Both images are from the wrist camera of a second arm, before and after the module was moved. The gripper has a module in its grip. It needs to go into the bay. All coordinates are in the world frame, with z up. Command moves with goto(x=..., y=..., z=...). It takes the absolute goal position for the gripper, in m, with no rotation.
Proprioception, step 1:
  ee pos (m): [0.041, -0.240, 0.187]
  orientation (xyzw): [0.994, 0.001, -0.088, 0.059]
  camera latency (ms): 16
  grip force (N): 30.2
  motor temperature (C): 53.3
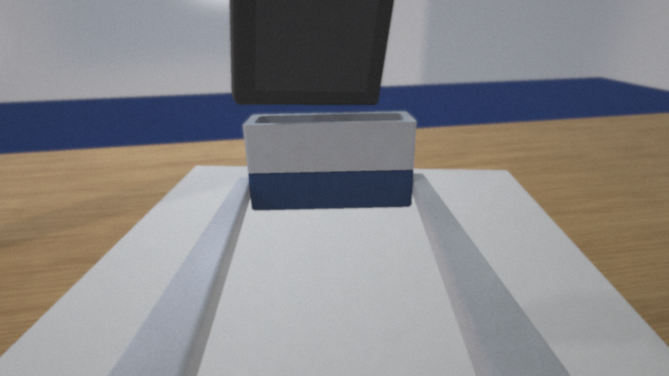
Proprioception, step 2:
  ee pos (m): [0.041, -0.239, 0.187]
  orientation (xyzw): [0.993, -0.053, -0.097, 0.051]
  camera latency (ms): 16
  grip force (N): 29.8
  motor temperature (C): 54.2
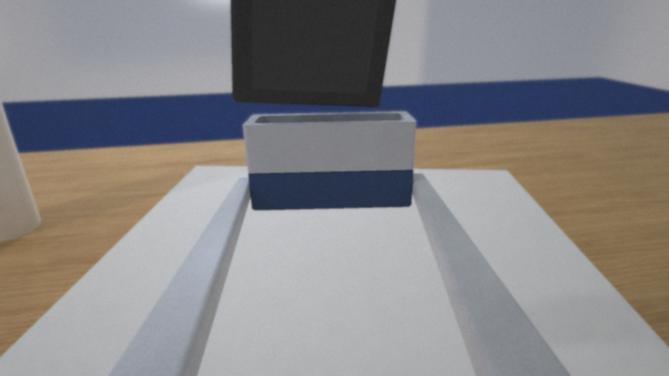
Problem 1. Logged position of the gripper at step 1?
[0.041, -0.240, 0.187]
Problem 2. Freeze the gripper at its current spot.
goto(x=0.041, y=-0.239, z=0.187)
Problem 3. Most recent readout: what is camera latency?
16 ms
